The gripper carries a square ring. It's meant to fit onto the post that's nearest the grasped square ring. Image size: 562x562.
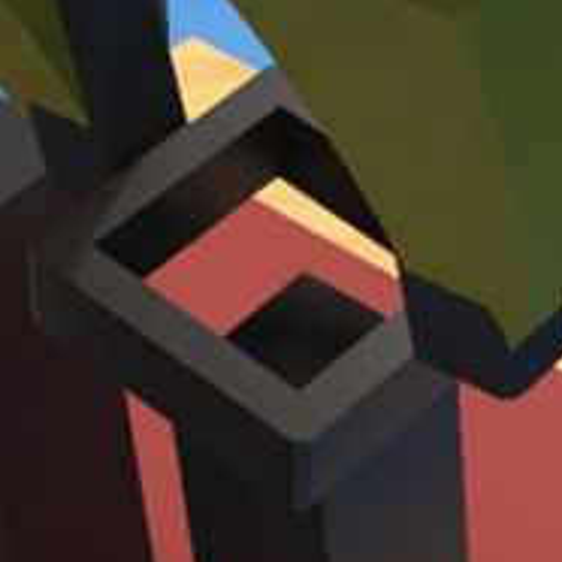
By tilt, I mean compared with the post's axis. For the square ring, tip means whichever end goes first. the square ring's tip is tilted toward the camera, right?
no
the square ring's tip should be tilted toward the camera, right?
yes
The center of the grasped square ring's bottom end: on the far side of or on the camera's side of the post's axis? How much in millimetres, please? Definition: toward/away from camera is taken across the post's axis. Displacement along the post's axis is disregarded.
1.5 mm to the far side
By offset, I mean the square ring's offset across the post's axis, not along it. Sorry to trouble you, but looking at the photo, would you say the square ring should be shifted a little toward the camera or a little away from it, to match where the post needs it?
toward
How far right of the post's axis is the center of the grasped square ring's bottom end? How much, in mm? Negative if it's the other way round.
-1.3
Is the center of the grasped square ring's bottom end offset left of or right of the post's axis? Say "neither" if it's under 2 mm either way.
neither
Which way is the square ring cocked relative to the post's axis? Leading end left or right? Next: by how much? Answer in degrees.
5.7° left
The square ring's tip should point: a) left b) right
b
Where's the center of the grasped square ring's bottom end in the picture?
[286, 314]
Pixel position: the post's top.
[311, 369]
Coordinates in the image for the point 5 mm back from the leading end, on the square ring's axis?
[288, 266]
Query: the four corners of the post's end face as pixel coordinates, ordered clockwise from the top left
[165, 382], [304, 269], [457, 356], [319, 477]
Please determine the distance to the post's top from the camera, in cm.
20.9 cm
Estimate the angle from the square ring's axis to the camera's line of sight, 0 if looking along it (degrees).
41.4
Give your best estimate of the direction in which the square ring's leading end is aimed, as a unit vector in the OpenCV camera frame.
[-0.08, 0.67, 0.74]
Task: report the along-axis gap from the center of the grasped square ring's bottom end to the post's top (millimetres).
4.2
